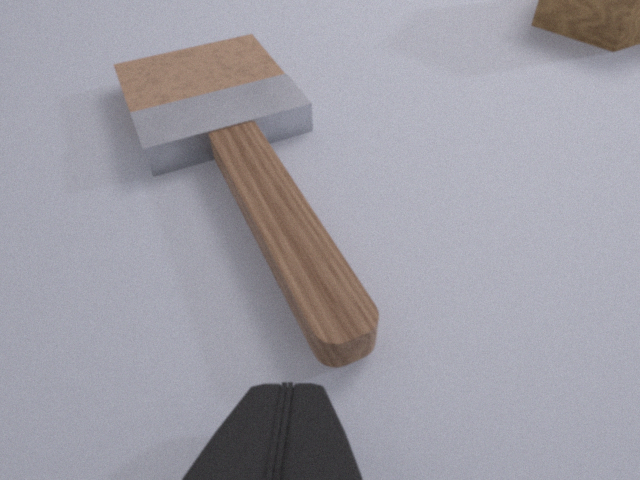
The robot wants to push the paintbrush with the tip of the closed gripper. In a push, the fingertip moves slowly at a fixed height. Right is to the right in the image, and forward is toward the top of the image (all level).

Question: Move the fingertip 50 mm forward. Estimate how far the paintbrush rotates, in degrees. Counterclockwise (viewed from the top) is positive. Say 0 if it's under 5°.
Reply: 10
